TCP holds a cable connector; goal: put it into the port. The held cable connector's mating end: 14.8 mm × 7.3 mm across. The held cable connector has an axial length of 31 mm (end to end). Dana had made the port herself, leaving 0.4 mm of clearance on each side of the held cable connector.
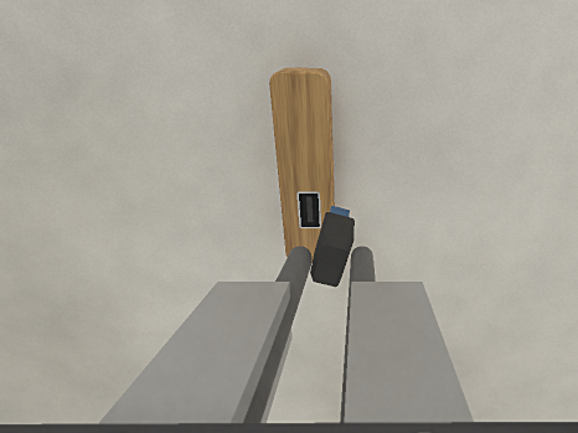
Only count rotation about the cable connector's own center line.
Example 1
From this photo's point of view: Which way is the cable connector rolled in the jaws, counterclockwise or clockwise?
Clockwise
